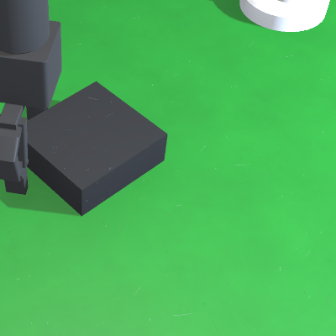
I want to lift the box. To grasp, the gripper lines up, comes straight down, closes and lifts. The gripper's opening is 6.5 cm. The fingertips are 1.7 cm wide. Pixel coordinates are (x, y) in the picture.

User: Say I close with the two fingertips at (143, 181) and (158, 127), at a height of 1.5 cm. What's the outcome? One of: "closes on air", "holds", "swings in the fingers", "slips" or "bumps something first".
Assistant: slips
